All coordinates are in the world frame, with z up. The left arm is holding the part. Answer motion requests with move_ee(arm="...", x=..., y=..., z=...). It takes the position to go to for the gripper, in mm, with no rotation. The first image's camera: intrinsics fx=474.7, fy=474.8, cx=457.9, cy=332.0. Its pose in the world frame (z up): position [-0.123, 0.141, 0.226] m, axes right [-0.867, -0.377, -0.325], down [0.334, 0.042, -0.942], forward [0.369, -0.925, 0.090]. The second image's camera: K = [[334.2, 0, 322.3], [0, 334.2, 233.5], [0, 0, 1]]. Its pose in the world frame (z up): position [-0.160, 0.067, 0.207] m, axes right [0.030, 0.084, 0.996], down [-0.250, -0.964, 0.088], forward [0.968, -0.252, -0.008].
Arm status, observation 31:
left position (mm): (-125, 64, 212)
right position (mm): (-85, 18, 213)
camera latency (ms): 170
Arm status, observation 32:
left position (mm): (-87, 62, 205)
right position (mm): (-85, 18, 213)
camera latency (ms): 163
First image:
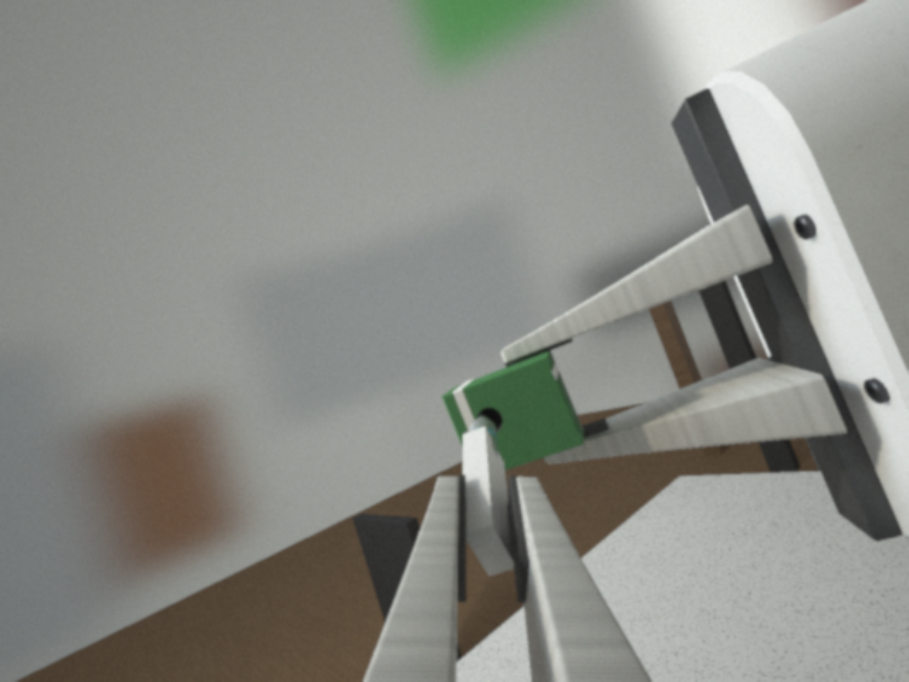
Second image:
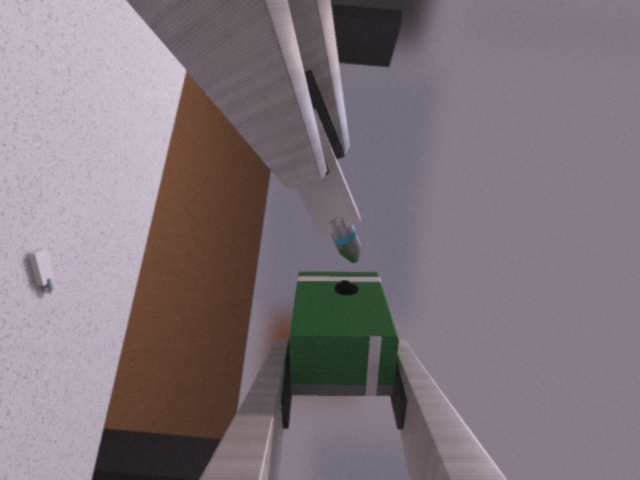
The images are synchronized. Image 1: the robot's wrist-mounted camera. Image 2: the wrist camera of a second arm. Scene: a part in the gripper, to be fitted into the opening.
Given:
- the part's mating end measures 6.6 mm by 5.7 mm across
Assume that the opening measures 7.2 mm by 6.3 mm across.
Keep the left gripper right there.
move_ee(arm="left", x=-87, y=62, z=205)
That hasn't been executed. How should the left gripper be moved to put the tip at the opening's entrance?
move_ee(arm="left", x=-86, y=54, z=204)
